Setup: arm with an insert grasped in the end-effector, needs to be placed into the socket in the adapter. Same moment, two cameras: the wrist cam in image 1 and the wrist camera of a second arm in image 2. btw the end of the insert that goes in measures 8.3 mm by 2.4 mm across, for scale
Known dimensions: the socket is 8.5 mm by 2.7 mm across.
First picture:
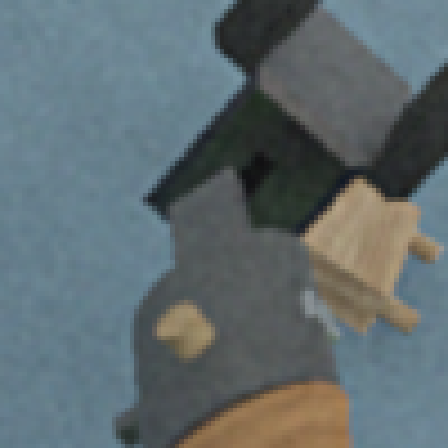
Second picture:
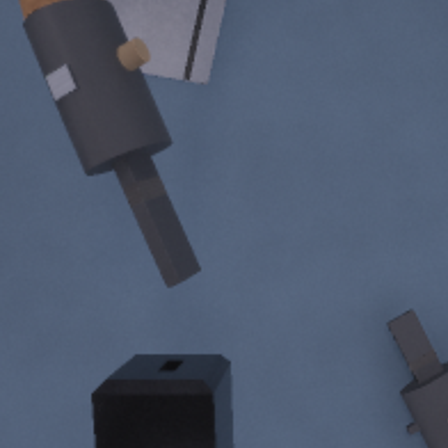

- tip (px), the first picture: (204, 194)
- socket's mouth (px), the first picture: (246, 184)
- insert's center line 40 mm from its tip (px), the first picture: (242, 435)
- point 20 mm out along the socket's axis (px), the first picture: (199, 243)
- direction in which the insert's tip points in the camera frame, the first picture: [-0.26, -0.42, 0.87]
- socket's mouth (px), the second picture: (170, 365)
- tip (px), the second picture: (185, 279)
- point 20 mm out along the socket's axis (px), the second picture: (165, 229)
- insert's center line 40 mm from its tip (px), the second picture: (76, 30)
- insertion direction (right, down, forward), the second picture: [0.01, 0.99, 0.12]
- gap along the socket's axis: 12.8 mm
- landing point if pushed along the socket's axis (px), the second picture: (188, 367)
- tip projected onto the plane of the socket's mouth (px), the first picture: (234, 160)
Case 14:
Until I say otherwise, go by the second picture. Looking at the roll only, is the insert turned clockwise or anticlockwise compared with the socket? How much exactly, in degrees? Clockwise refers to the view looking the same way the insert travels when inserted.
clockwise, 16°
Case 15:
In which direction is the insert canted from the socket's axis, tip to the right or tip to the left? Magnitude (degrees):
right, 23°
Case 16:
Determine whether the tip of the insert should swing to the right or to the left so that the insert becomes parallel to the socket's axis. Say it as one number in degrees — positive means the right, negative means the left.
-23
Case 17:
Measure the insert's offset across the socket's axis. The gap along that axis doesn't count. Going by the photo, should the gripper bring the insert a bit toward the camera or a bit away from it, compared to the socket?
A bit away from the camera, 1.7 mm.
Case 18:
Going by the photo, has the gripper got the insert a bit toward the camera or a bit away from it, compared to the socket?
A bit toward the camera, 1.7 mm.
